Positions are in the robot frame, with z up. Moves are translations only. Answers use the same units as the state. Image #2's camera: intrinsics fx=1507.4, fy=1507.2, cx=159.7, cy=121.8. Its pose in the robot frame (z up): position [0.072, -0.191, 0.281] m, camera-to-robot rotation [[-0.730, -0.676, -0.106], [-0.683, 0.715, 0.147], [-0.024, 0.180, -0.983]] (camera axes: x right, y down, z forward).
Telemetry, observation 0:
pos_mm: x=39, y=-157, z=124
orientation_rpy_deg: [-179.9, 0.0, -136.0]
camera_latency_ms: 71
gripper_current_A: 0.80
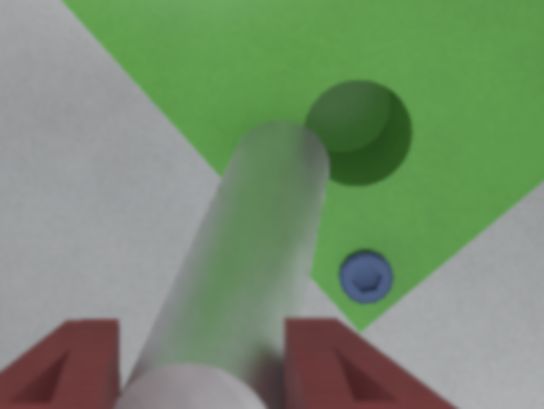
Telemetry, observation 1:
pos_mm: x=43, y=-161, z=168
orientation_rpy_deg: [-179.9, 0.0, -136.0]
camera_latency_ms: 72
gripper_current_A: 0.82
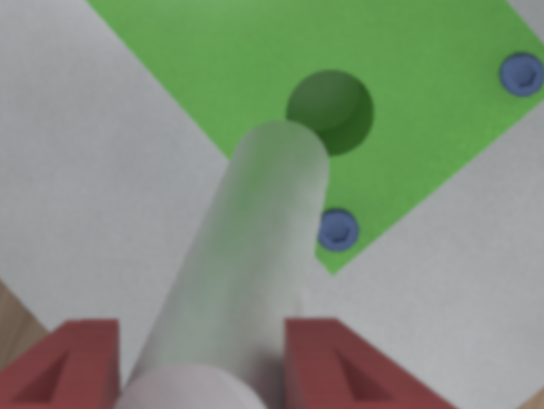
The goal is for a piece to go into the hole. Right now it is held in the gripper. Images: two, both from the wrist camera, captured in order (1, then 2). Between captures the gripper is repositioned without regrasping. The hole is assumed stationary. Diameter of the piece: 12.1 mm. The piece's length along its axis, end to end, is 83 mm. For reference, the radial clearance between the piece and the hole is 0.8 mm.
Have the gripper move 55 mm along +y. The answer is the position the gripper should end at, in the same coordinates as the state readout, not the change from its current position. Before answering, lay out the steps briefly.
Now at x=43, y=-161, z=168
Move by x=0, y=55, z=0
x: 43 + 0 = 43
y: -161 + 55 = -106
z: 168 + 0 = 168
Final answer: x=43, y=-106, z=168
